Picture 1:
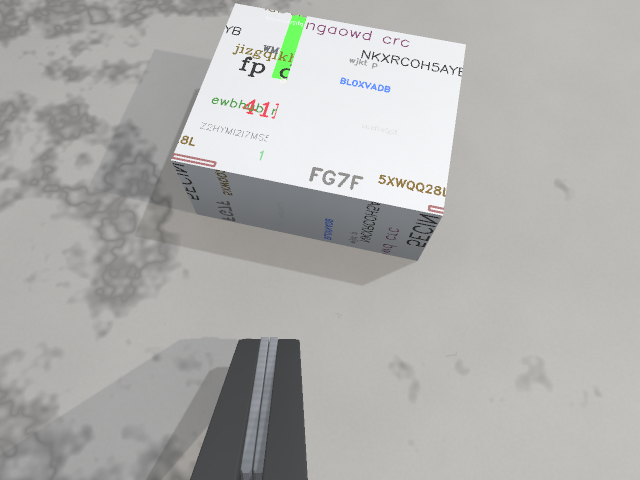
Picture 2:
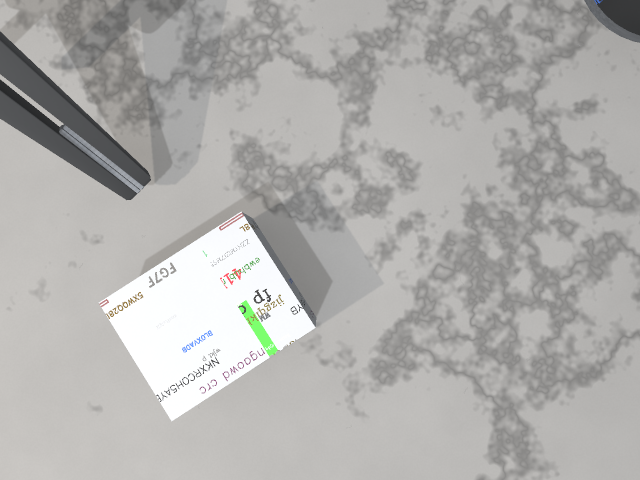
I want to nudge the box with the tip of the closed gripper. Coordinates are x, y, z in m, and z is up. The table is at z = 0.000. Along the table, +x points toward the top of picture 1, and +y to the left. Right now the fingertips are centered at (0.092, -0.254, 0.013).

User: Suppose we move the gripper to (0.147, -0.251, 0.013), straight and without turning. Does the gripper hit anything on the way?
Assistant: Yes

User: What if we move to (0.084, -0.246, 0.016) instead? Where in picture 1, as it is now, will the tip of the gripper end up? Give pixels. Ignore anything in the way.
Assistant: (233, 380)

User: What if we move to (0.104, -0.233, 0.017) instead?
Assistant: (184, 296)

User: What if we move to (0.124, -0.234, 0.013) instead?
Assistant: (199, 230)

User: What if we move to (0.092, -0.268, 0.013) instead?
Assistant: (328, 350)
